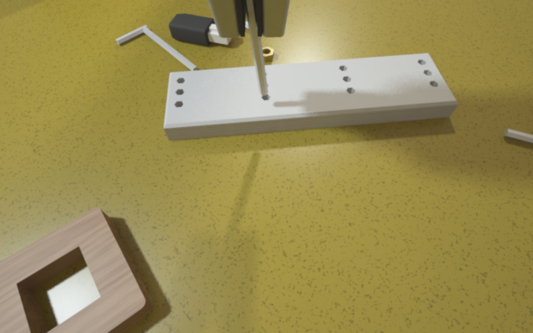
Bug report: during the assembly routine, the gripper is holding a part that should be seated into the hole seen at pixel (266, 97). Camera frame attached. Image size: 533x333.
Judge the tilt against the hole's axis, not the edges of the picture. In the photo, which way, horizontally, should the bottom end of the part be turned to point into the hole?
Left

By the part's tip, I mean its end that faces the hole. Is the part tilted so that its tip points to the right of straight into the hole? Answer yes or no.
yes

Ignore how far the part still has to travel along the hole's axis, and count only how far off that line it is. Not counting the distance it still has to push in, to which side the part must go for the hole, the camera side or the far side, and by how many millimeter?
To the far side, 6.5 mm.

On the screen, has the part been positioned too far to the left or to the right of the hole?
It has been positioned too far to the left.
